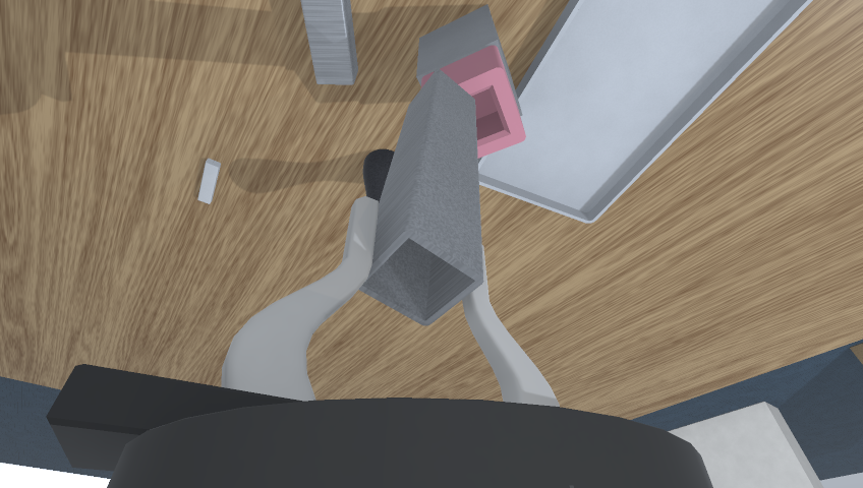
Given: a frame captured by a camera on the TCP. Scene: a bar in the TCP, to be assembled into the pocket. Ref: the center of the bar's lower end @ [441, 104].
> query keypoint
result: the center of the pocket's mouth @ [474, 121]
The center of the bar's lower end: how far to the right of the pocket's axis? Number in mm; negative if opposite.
-13
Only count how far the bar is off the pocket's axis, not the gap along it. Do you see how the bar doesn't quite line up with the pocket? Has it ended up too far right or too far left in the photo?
It's ended up too far left.
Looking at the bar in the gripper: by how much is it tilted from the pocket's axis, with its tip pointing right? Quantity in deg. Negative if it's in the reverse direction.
3
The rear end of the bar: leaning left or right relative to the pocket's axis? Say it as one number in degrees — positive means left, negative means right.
3
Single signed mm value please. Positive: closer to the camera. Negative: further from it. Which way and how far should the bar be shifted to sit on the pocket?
-13
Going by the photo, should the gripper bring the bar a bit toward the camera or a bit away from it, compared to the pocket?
A bit away from the camera, 13 mm.
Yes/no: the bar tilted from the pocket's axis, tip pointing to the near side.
no
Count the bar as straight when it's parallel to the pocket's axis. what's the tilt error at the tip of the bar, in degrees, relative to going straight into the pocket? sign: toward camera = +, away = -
-8°
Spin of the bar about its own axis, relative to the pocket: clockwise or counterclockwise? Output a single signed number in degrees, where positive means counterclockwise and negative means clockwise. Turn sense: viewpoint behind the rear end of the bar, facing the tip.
27
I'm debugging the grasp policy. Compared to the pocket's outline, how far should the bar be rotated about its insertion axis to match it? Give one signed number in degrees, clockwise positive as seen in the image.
27°
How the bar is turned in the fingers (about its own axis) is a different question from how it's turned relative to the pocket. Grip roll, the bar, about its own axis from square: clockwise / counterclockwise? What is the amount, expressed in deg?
9 degrees clockwise
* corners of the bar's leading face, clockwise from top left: [437, 67], [476, 100], [445, 137], [407, 107]
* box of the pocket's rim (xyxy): [442, 90, 505, 149]
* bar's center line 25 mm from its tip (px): [438, 129]
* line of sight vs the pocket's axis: 30 degrees
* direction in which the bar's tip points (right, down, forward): [0.07, -0.63, 0.78]
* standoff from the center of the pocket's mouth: 6 mm
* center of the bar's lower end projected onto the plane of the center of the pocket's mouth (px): [441, 97]
